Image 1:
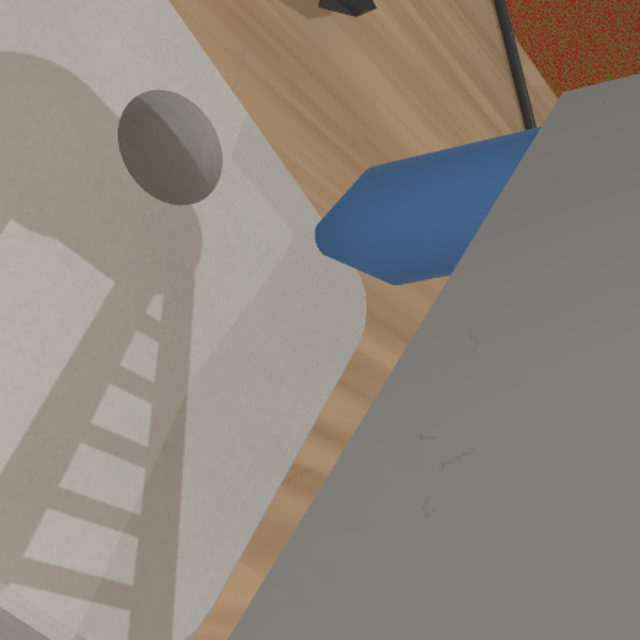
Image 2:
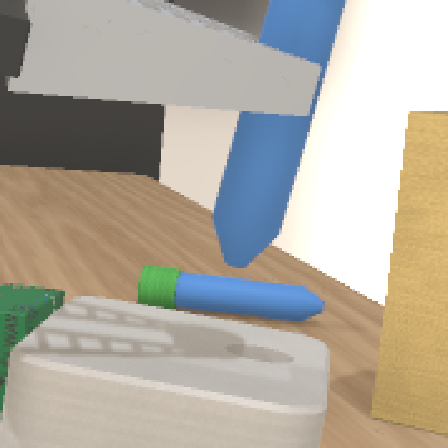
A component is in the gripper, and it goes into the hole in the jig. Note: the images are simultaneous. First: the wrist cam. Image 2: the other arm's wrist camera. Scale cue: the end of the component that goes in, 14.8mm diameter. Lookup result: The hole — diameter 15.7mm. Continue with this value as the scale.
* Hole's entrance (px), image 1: (174, 147)
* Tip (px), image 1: (325, 238)
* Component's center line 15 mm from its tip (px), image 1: (434, 215)
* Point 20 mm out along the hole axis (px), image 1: (291, 113)
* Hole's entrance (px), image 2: (259, 353)
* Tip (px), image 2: (234, 265)
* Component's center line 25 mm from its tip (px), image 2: (266, 150)
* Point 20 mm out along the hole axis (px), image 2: (275, 266)
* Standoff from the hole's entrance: 20.7 mm
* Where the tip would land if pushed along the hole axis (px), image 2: (218, 359)
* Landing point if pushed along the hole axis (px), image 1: (202, 264)
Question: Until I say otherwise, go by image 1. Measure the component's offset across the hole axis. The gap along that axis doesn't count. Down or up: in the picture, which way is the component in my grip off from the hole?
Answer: down
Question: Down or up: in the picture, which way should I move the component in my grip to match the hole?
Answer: up
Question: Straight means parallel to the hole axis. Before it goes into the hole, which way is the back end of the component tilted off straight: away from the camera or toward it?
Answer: The back end is tilted 7° away from the camera.
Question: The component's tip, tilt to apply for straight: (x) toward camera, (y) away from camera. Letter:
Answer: y
